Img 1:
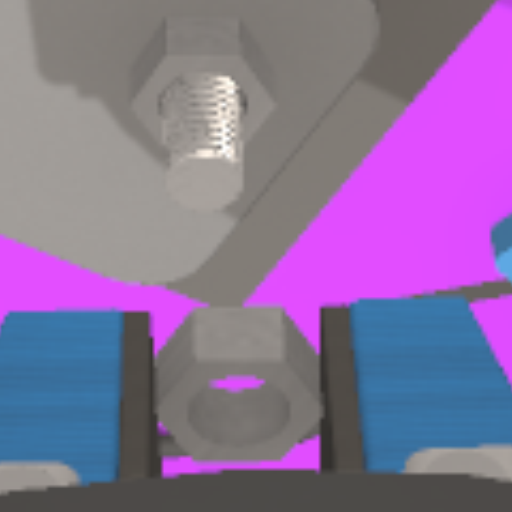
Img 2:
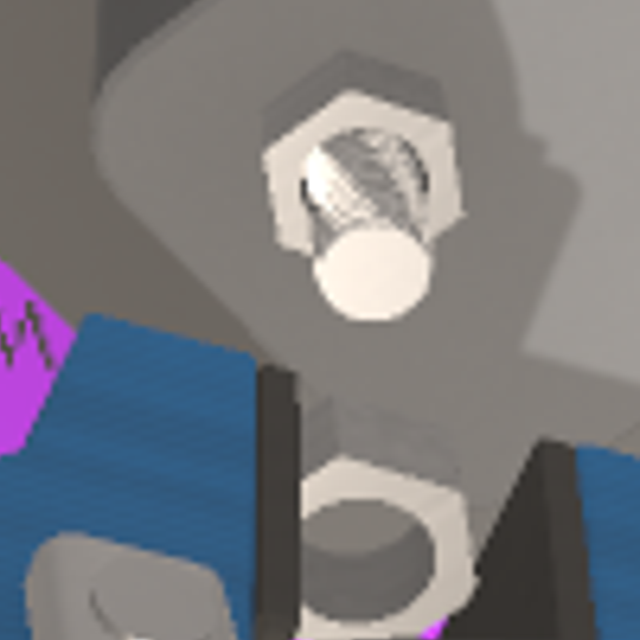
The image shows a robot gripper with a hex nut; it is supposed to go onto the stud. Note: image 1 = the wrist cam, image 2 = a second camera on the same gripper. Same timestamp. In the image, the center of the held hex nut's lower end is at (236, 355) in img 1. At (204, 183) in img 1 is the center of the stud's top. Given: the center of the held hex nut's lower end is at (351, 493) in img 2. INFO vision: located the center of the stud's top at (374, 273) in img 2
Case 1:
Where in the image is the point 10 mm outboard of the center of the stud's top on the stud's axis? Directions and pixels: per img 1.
(206, 279)
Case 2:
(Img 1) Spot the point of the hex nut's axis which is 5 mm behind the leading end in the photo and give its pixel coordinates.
(238, 411)
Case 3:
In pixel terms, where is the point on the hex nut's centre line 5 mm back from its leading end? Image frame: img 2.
(358, 560)
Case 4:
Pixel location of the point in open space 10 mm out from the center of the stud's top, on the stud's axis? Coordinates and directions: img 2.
(388, 384)
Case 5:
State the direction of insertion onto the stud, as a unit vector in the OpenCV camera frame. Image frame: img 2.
[-0.07, -0.58, 0.81]
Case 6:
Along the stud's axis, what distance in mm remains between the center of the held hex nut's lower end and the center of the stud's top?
18.2 mm
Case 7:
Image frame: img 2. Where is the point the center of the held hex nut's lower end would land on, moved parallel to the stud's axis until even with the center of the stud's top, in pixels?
(331, 279)
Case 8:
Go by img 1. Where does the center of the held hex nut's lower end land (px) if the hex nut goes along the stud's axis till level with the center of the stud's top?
(230, 172)
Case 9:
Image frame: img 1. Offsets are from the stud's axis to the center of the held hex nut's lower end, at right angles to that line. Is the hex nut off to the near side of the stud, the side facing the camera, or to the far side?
near
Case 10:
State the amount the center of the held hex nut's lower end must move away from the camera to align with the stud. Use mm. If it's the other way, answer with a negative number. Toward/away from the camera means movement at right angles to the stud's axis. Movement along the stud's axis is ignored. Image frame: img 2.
-0.1
